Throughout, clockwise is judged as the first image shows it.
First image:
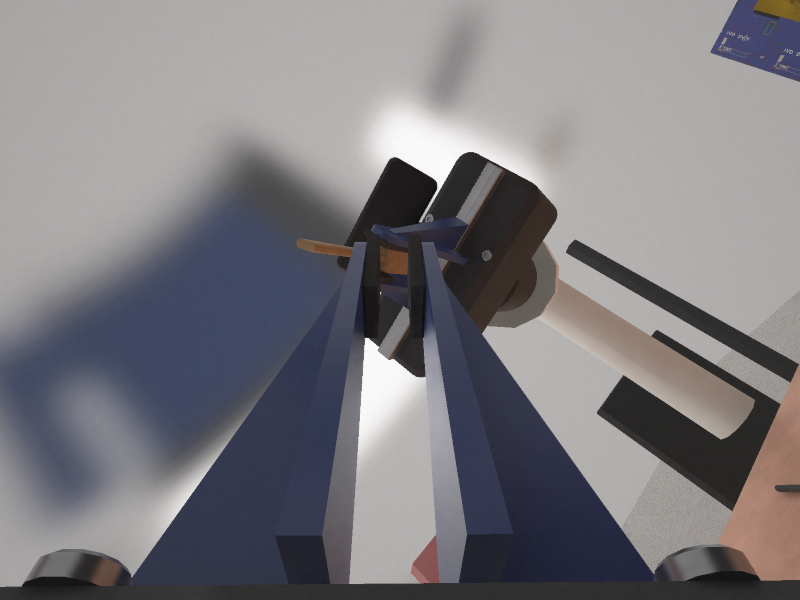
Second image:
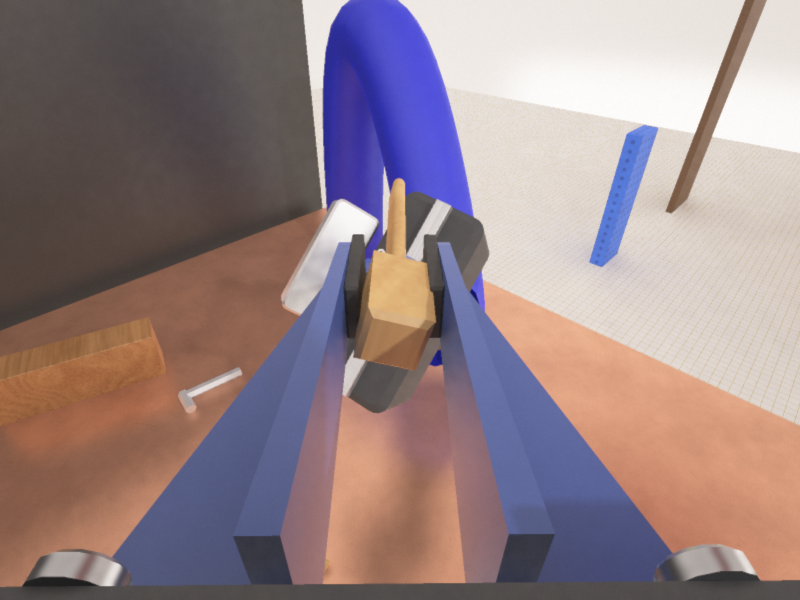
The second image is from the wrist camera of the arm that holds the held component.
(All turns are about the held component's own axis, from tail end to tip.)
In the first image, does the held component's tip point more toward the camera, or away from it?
toward
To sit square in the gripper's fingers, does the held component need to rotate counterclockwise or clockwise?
clockwise
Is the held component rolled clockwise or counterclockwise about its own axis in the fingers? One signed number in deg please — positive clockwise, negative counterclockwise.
-15
